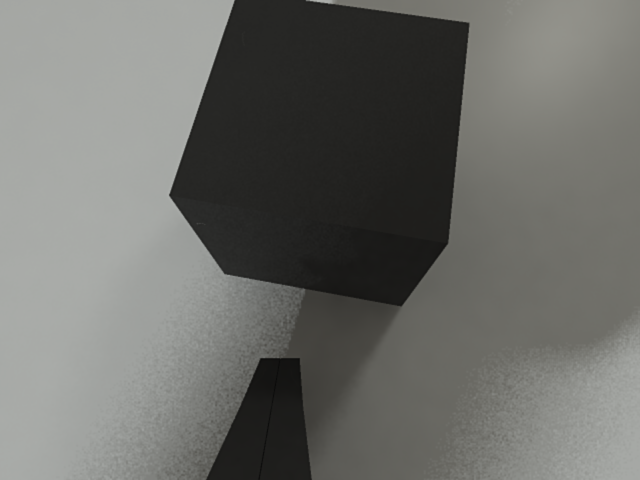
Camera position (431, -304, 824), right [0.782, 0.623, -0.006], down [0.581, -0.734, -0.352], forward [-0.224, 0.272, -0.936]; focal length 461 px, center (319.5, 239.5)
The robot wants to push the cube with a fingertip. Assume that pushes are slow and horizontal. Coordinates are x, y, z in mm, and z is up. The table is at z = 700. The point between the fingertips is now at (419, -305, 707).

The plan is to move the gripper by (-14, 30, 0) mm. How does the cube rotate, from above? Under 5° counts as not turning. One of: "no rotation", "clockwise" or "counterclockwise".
no rotation

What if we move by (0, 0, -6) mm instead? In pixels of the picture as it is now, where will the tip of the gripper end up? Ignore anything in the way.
(284, 384)
